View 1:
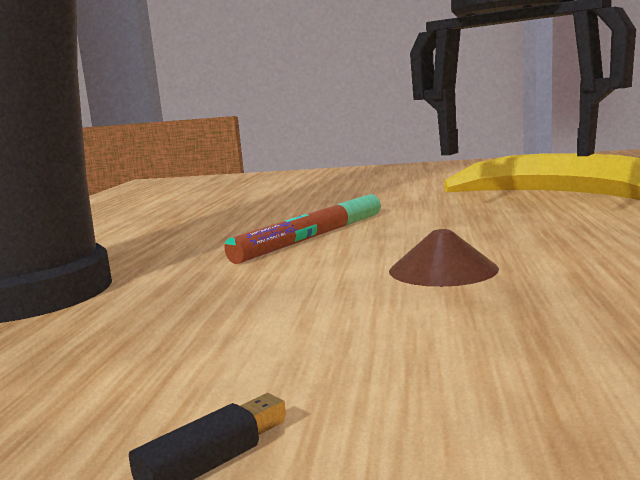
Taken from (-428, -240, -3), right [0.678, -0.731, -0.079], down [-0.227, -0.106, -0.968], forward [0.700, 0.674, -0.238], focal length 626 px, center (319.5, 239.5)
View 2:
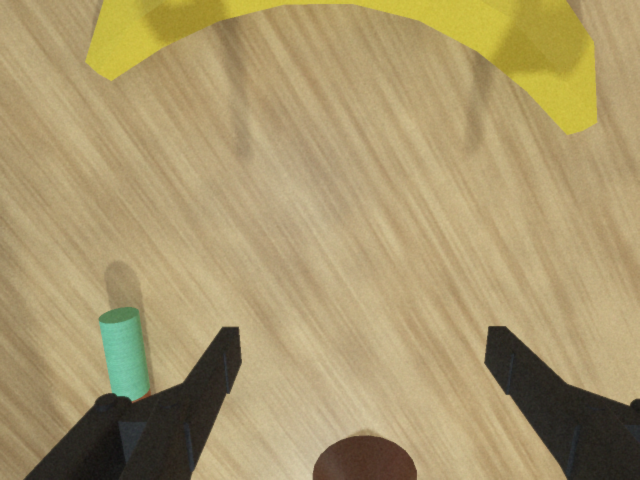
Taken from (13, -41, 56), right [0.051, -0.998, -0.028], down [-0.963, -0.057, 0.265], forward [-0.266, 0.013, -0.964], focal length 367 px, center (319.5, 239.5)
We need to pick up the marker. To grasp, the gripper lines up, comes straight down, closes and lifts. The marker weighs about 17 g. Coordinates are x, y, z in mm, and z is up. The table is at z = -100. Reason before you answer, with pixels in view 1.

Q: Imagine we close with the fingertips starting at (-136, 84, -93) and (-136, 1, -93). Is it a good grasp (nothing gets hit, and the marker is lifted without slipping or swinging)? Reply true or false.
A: Open fingertips: (274, 220) and (366, 232)
Their height above the table: 7 mm
Way in: clear.
The fingers overlap it by 9 mm from their tips.
Width at the pads: 15 mm
Once gripped, the pads press on it head-on.
Weight: about 17 g
Center of mass: (311, 224), 2 mm horizontally from the middle of where it's gripped
The pads can hold that.
Answer: true
